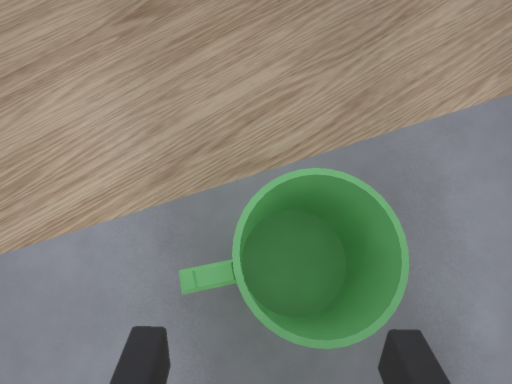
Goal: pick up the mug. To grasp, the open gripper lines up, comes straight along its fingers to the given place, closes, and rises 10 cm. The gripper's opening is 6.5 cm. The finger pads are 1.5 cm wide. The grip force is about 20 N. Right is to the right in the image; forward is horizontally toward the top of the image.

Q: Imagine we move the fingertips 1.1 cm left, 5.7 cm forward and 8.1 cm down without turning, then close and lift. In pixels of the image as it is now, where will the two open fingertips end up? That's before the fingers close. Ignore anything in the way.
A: (186, 211) and (298, 214)

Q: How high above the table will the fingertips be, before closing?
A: 6.3 cm

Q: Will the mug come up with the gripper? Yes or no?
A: Yes
